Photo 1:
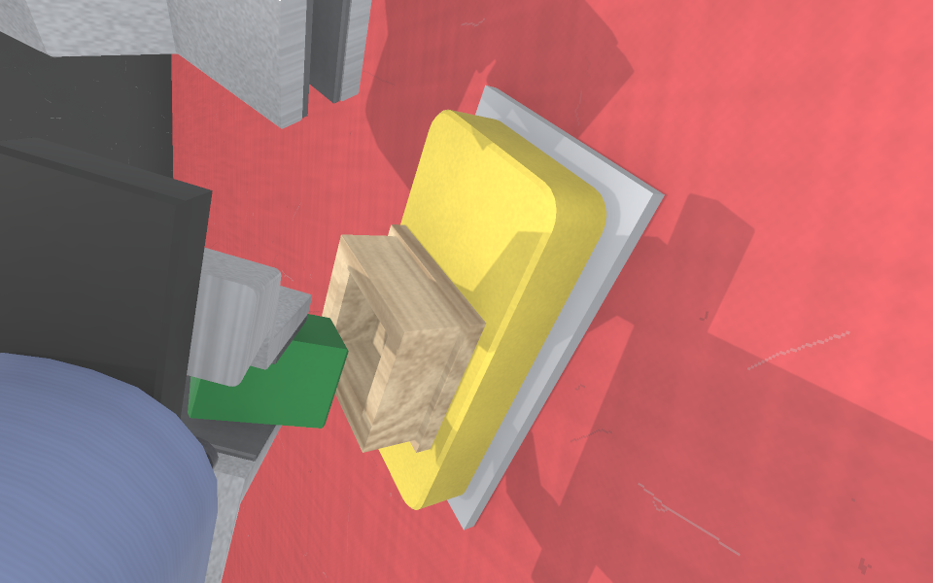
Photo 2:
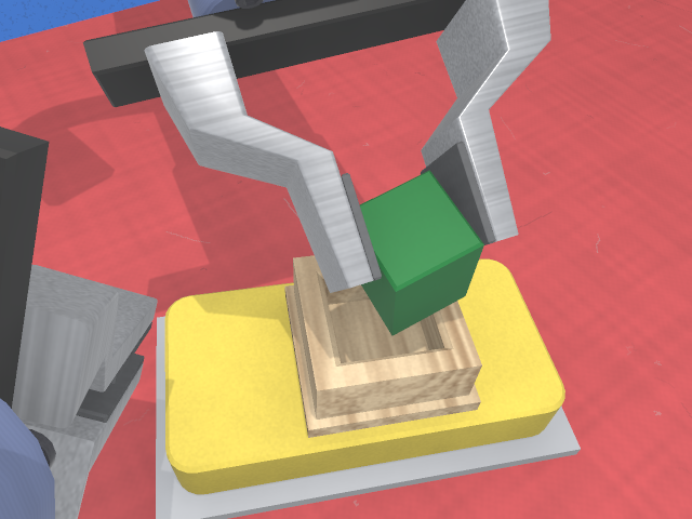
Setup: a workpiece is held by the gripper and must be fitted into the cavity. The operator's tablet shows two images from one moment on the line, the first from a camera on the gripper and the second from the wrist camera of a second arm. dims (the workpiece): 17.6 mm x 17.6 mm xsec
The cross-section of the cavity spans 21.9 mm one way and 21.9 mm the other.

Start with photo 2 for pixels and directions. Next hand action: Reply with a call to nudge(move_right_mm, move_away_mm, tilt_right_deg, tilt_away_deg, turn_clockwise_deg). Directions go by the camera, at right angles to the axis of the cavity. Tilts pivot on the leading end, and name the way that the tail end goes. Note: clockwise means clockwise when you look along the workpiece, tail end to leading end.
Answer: nudge(-4.2, -4.3, 2, 15, 18)

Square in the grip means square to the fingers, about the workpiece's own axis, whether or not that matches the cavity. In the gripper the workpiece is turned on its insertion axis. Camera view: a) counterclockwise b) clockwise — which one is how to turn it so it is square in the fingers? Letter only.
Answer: b

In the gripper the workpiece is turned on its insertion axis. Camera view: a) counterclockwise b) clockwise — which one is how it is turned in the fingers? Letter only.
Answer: a
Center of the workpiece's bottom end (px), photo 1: (328, 370)
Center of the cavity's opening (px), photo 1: (351, 341)
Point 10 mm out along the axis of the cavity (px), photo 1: (306, 346)
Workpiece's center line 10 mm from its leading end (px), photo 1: (281, 363)
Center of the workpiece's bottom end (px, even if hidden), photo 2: (407, 282)
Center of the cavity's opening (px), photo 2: (381, 308)
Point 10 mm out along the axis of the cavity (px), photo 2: (386, 279)
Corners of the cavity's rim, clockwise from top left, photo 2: (322, 274), (417, 263), (445, 344), (341, 360)
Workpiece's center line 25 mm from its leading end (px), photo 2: (413, 226)
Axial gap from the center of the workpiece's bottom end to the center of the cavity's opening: 5 mm
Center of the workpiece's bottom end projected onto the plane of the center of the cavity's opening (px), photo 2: (404, 296)
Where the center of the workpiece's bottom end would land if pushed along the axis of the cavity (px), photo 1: (350, 367)

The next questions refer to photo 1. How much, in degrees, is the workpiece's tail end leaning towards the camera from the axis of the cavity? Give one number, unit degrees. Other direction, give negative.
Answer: -4

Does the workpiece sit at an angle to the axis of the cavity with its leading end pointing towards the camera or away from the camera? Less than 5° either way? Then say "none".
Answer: none
